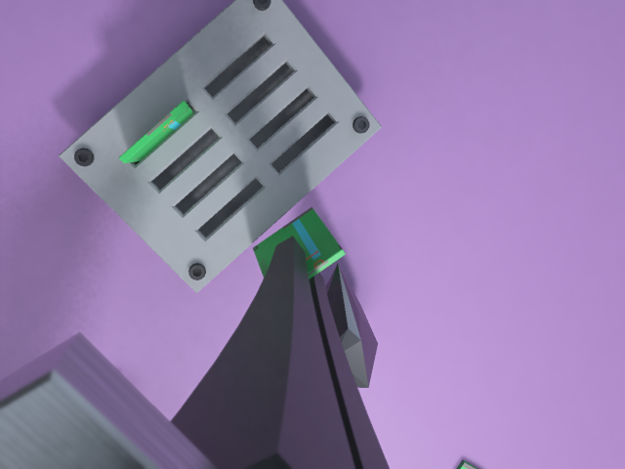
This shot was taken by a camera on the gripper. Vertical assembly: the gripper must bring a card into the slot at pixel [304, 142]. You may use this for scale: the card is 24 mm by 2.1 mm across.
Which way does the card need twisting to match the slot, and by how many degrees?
Counterclockwise, 6°
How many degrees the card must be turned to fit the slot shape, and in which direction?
6° counterclockwise
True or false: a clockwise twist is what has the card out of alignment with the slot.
True
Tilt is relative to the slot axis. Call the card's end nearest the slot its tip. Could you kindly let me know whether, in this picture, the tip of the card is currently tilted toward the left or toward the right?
The tip is tilted toward the left.
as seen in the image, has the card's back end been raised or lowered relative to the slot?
it's been lowered.
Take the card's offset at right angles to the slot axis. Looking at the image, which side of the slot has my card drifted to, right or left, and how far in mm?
Left, 7.3 mm
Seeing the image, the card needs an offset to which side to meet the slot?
The right
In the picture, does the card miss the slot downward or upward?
It misses downward in the picture.
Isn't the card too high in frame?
No
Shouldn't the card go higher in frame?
Yes
